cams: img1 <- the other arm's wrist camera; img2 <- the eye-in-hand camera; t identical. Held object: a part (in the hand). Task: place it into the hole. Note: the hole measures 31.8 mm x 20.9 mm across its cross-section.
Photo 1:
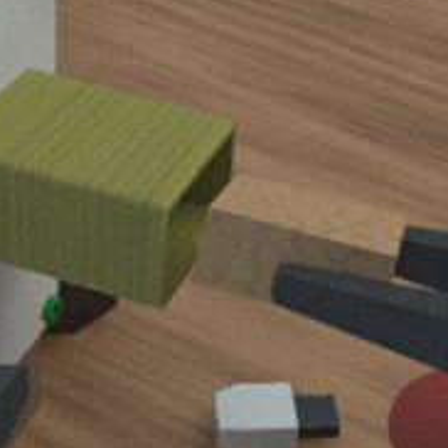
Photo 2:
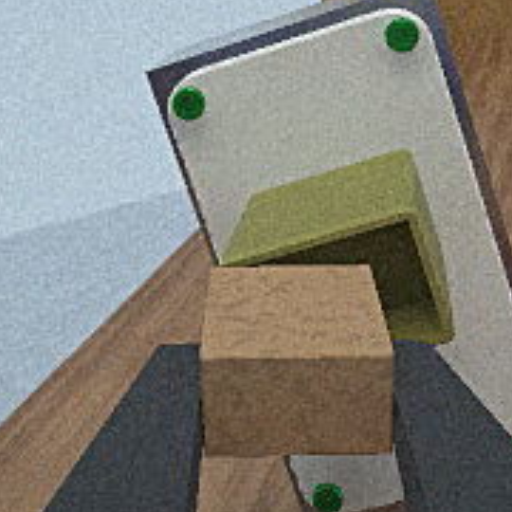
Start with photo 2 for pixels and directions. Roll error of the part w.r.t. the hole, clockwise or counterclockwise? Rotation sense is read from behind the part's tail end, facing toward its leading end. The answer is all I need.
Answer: clockwise

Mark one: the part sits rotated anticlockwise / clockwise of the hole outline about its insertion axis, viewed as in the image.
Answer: clockwise

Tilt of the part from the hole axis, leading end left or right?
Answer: left

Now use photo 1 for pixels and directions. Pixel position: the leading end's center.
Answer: [216, 224]

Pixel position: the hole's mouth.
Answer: [201, 212]

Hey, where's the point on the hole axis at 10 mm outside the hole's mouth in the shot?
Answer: [249, 225]

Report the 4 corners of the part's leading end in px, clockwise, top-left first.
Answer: [238, 171], [223, 240], [191, 282], [207, 206]

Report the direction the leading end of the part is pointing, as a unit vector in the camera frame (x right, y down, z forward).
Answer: [-0.97, -0.25, 0.06]

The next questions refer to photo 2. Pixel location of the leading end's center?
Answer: [290, 308]

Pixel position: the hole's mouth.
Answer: [335, 302]

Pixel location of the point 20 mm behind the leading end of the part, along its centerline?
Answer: [294, 360]

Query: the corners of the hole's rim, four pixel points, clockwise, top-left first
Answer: [226, 271], [408, 218], [445, 334], [265, 383]

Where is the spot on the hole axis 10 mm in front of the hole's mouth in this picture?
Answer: [332, 324]

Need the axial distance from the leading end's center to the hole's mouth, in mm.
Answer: 6

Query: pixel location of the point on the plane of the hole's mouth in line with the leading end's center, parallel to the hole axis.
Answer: [293, 296]

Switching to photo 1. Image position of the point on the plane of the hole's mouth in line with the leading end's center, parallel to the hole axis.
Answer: [188, 217]
